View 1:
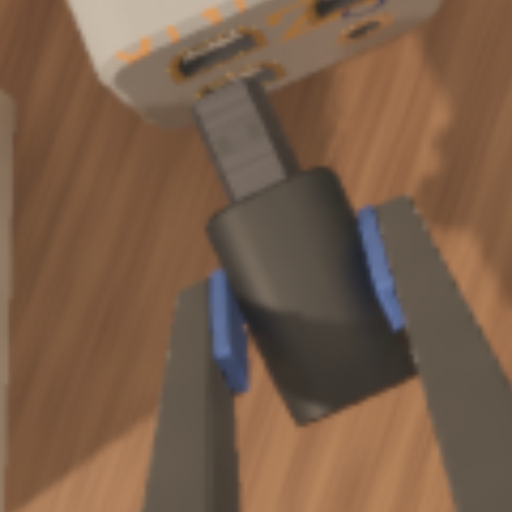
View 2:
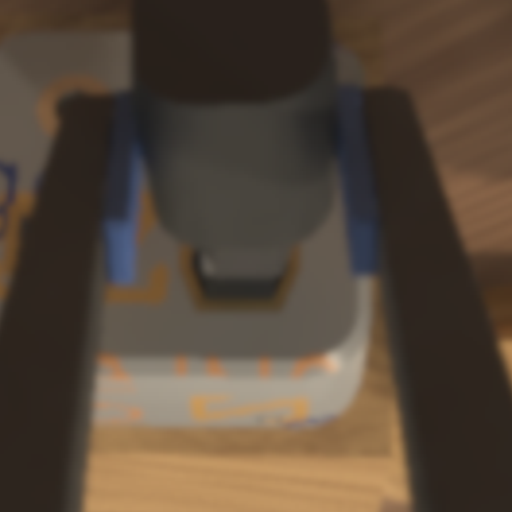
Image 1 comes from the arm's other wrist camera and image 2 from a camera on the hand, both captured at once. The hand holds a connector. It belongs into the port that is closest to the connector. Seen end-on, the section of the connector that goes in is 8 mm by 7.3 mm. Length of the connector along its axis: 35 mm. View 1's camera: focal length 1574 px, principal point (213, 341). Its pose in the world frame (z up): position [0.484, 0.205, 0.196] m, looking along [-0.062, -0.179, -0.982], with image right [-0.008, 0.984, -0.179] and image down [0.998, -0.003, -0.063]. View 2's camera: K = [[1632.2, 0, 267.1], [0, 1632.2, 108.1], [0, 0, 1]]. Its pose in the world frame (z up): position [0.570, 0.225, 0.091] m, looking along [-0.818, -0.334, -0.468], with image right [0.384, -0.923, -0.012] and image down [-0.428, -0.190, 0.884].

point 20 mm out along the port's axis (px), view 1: (285, 226)
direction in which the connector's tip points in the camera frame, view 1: [-0.40, -0.91, 0.11]
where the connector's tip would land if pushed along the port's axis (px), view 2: (248, 259)
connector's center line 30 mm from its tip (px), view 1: (339, 354)
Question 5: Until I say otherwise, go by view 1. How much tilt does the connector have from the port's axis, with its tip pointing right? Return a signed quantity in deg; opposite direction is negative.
-2
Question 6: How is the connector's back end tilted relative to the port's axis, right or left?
right
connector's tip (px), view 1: (223, 94)
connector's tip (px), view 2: (248, 239)
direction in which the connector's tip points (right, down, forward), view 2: [0.02, 0.48, 0.88]
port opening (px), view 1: (215, 53)
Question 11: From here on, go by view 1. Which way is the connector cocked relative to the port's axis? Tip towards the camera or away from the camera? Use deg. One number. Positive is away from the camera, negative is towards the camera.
-1
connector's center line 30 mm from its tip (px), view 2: (233, 65)
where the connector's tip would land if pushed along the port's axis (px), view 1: (208, 56)
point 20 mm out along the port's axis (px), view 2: (237, 160)
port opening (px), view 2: (239, 258)
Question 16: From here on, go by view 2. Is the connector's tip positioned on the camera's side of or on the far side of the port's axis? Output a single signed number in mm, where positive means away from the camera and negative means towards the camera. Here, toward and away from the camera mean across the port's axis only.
-0.1
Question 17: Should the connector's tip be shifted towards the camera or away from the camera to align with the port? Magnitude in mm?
away, 0.1 mm
